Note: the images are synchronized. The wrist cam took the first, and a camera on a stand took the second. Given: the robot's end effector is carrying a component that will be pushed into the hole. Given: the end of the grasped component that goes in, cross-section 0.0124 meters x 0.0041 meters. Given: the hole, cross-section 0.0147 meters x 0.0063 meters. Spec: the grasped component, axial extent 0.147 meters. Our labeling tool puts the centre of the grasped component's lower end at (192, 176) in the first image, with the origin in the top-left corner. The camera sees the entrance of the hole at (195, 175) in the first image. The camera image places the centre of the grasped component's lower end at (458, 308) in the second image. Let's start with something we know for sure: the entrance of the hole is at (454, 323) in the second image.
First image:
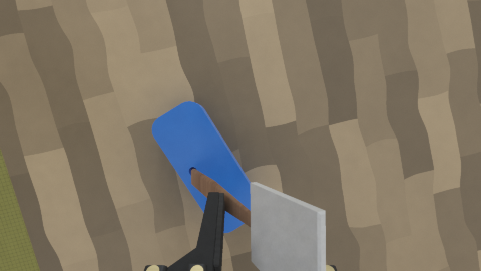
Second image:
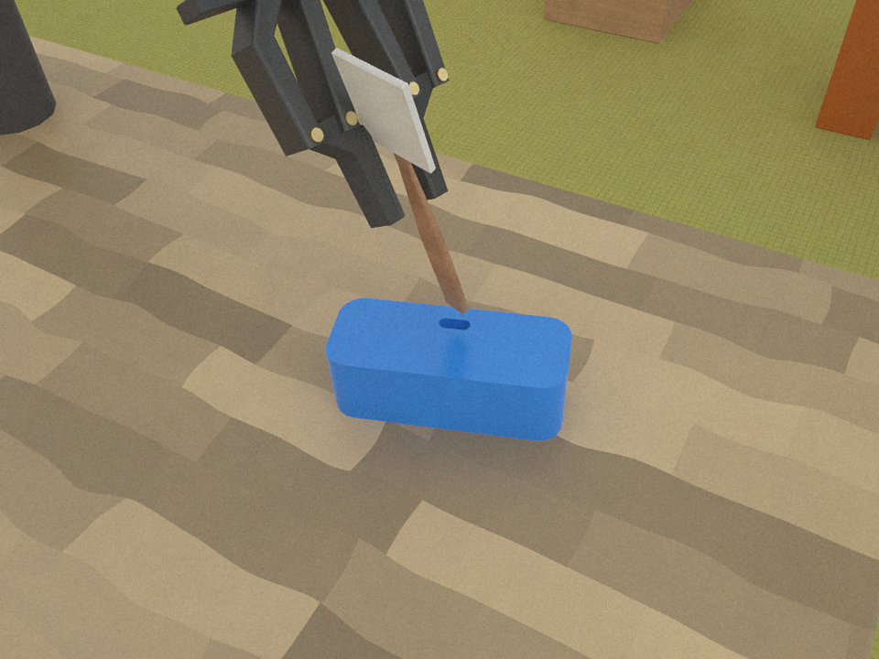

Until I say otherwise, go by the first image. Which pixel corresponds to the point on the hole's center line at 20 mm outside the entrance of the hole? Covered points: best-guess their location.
(193, 181)
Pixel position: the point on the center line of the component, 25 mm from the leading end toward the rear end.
(200, 182)
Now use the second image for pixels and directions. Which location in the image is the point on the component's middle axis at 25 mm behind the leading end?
(447, 279)
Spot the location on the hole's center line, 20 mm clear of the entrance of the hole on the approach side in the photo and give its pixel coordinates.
(453, 292)
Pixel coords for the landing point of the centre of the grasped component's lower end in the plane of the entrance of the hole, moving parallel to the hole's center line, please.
(459, 324)
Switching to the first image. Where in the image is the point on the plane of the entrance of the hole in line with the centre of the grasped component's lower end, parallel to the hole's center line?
(194, 173)
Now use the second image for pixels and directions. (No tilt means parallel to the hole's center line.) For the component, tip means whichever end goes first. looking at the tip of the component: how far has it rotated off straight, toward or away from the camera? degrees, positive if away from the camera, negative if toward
+16°
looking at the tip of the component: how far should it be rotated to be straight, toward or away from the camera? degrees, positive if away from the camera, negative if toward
-16°
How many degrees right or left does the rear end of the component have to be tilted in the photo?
10° right.
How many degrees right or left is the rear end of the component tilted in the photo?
10° left.
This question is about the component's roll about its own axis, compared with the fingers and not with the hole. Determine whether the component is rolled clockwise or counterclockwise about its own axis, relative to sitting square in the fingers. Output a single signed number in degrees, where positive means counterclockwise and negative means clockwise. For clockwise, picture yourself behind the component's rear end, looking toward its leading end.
1
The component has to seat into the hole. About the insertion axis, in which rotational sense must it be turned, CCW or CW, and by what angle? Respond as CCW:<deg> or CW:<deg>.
CCW:32
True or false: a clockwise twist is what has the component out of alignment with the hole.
True
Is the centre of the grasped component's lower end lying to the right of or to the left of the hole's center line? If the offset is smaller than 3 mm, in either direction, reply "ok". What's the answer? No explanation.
ok
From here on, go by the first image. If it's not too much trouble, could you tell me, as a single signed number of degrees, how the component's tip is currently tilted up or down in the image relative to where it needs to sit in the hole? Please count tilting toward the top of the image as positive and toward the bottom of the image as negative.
-3°
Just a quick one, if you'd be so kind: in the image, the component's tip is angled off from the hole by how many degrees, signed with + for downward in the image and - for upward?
+3°
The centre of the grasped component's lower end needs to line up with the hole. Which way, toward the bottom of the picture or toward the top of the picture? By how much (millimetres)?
1.8 mm down
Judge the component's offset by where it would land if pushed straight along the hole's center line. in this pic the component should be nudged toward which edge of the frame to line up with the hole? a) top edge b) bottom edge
b
